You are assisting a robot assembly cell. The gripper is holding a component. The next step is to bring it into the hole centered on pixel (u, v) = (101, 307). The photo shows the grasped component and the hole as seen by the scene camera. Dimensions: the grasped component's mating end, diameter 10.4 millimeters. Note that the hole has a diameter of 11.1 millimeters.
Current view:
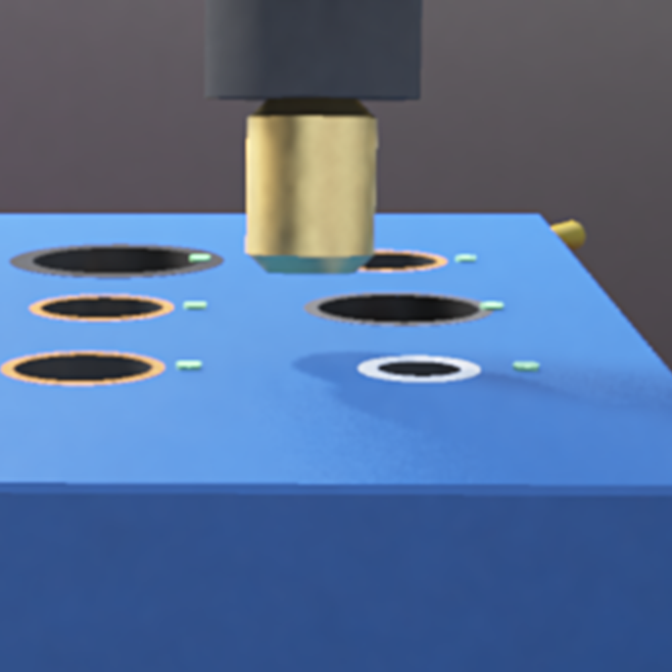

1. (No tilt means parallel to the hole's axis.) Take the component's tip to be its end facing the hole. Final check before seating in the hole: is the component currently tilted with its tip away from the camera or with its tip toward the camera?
It is tilted with its tip 7° toward the camera.
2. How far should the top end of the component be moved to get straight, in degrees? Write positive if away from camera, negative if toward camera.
-7°
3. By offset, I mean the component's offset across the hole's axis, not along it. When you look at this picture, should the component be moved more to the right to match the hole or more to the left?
left
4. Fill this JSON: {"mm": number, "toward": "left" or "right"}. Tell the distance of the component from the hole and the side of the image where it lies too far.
{"mm": 18, "toward": "right"}
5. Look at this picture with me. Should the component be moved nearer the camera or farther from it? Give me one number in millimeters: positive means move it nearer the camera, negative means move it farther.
-18 mm
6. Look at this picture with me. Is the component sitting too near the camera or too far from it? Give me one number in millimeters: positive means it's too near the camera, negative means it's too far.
+18 mm
